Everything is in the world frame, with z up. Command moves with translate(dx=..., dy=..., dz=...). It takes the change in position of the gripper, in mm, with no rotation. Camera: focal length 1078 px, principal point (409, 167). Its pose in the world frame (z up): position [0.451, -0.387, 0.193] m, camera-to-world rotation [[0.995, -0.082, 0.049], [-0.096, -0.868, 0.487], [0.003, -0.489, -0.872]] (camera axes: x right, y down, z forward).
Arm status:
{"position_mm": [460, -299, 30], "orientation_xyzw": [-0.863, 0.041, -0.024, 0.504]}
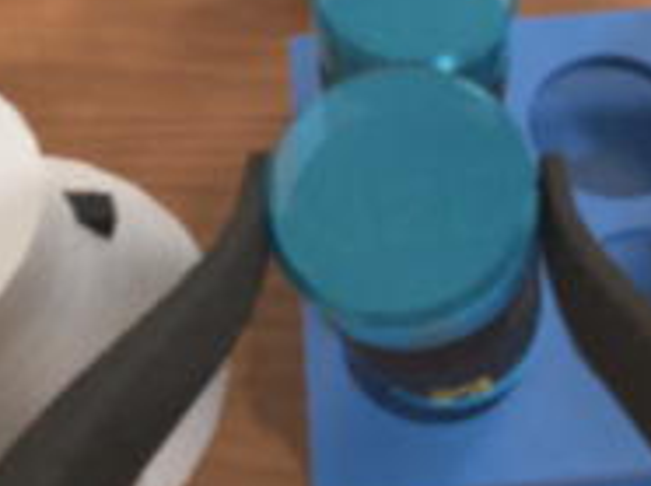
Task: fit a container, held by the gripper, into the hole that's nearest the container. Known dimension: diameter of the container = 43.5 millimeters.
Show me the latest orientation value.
[-0.863, 0.041, -0.024, 0.504]
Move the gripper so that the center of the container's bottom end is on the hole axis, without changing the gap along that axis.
translate(dx=-3, dy=-2, dz=0)
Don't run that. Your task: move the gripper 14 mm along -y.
translate(dx=0, dy=-14, dz=0)
